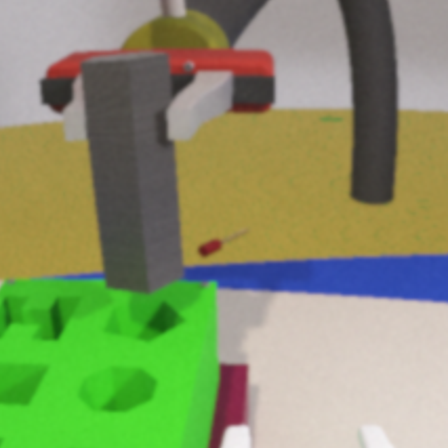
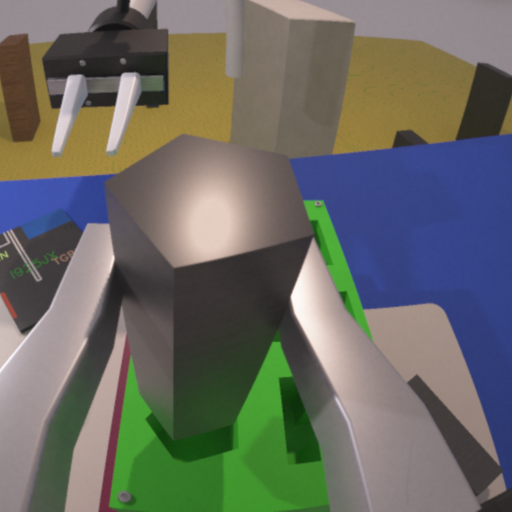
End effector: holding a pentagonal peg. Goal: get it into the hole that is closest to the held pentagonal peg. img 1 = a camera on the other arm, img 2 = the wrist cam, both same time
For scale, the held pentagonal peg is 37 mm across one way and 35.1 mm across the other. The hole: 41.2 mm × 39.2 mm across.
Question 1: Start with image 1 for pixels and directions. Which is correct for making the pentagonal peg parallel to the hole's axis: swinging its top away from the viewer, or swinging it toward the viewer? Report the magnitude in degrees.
2 degrees toward
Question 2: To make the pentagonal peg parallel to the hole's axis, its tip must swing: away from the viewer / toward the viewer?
Away
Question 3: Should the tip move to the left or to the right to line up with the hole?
Left
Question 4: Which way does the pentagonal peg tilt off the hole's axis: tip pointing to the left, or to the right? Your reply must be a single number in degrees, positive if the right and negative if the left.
1
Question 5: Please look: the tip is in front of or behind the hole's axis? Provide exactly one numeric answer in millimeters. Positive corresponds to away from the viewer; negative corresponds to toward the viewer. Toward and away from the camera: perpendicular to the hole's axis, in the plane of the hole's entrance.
-3.1
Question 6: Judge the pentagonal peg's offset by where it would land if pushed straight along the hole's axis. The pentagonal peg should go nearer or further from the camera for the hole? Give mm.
Further, 3.1 mm.
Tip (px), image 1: (143, 277)
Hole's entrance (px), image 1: (143, 319)
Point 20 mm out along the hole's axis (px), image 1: (140, 283)
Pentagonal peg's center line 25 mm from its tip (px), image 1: (138, 227)
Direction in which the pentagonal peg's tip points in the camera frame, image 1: [0.04, 0.85, 0.52]
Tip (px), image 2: (191, 396)
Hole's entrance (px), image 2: (196, 421)
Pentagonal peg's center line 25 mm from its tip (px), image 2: (194, 372)
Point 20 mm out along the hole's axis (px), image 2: (197, 406)
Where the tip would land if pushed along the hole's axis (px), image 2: (190, 416)
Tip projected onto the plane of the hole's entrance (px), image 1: (147, 322)
